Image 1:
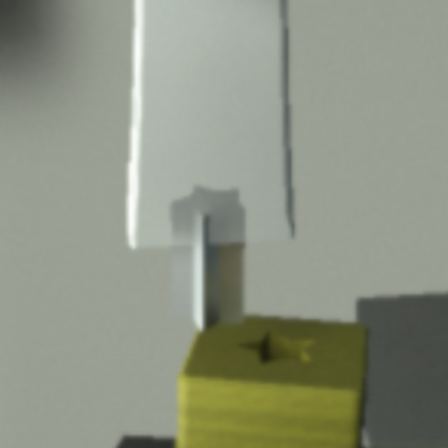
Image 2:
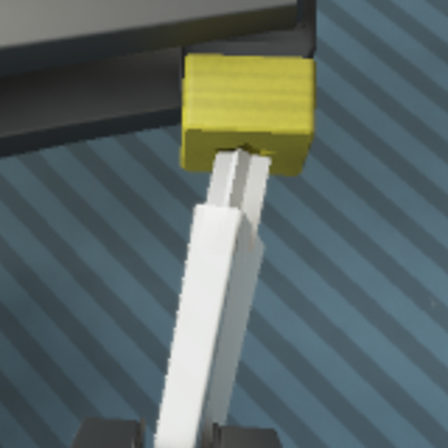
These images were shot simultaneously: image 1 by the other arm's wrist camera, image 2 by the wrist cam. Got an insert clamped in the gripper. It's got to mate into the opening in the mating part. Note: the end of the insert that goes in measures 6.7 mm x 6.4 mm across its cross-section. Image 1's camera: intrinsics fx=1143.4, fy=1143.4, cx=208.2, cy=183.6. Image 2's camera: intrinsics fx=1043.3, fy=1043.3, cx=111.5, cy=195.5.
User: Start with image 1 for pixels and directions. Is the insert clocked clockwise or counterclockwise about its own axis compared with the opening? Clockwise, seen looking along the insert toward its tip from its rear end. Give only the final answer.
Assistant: Counterclockwise

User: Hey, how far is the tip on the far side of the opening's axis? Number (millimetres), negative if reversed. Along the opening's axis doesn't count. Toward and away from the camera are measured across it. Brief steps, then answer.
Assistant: Image 1: tip at (210, 313), opening at (278, 348)
Image 2: tip at (245, 158), opening at (244, 153)
Let g be the gap along the axis, d the offset away from image 1's camera, and s the offset to the right in image 1
s ≈ -6.5 mm
In image 1 it looks 2.9 mm out along the axis: 0.92 g + 0.4 d + 0.01 s = 2.9
In image 2 it looks 0.1 mm across the axis (right is positive): 1.0 d + 0.05 s = 0.1
Solving: g = 3.0 mm, d = 0.4 mm
So: +0.4

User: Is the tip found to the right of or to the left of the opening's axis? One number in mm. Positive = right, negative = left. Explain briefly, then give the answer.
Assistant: Tip at (210, 313), opening at (278, 348)
Gap along the axis ≈ 3.0 mm
Pushed straight in, it lands at (209, 343)
Its miss has a component of 69.4 px left
Scale that way ≈ 10.63 px/mm
Offset = 69.4 / 10.63 = 6.5 mm
So: -6.5

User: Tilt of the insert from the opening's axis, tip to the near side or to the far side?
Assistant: Far side

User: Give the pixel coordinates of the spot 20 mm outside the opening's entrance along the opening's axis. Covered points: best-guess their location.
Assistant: (287, 140)

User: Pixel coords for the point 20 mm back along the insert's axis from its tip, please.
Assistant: (210, 114)

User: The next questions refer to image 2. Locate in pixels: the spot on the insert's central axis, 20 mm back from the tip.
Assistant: (213, 317)

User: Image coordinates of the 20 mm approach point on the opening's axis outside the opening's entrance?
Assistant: (239, 306)

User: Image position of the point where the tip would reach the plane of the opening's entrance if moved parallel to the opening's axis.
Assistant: (245, 135)

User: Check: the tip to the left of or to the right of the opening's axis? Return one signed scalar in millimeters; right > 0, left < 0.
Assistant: +0.1
